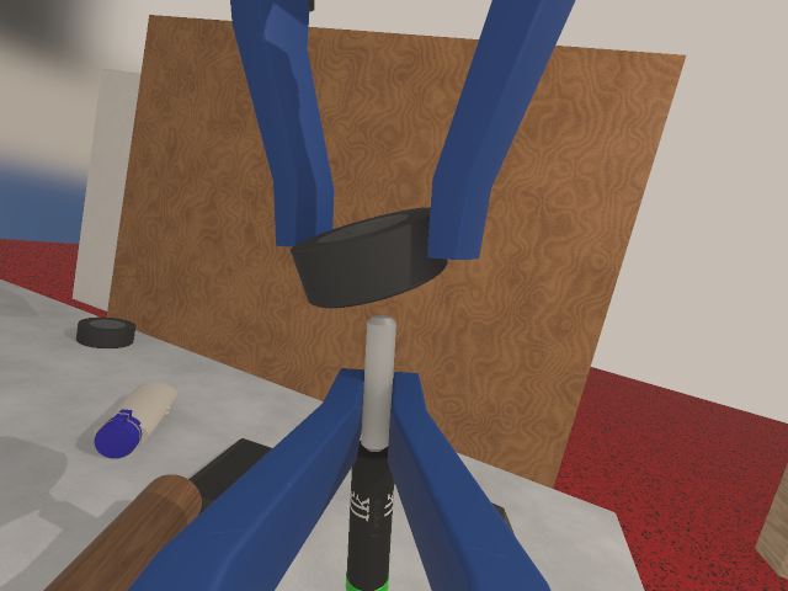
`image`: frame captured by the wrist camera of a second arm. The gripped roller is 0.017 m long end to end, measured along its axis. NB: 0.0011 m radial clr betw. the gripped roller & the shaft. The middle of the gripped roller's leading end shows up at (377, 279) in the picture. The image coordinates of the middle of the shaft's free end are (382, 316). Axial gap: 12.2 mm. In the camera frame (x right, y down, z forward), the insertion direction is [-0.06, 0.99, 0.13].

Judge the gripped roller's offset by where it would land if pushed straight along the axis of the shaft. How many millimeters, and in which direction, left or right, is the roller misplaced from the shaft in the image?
2.0 mm, left
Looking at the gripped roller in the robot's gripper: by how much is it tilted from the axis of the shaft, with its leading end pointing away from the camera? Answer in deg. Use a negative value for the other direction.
10
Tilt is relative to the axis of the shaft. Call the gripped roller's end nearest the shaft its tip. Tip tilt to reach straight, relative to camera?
10° toward the camera.
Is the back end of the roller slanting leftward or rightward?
It slants leftward.
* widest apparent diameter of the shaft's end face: 17 px
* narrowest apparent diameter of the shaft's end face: 3 px
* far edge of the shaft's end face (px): (382, 315)
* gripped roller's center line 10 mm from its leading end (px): (369, 250)
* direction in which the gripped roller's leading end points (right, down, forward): [0.26, 0.92, 0.30]
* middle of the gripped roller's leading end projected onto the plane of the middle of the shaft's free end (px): (375, 316)
